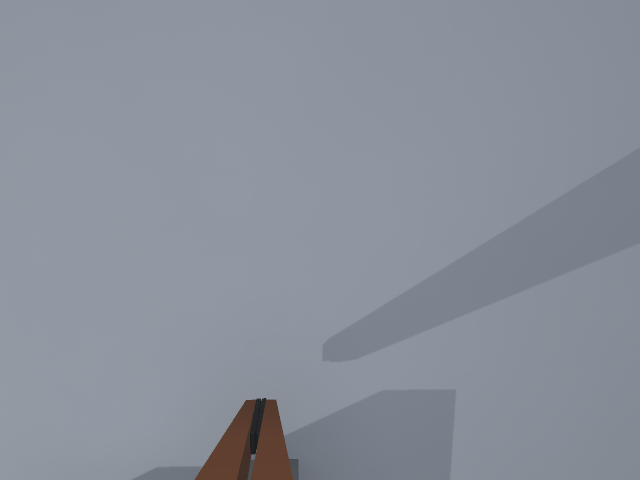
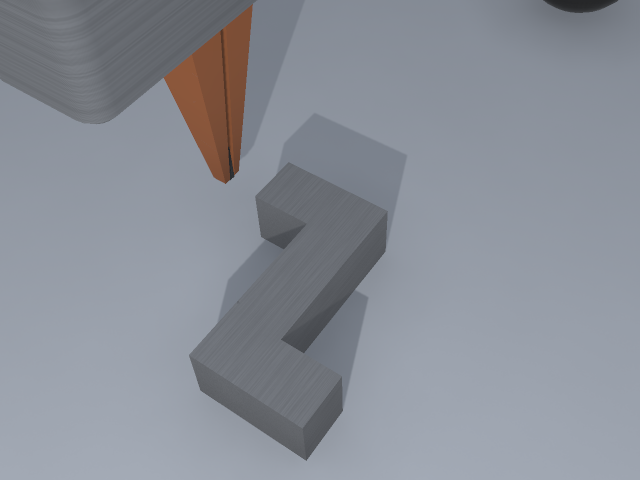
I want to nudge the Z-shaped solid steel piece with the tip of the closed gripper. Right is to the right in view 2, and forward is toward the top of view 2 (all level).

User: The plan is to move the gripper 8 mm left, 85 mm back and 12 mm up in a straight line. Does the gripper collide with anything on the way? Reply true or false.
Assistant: false
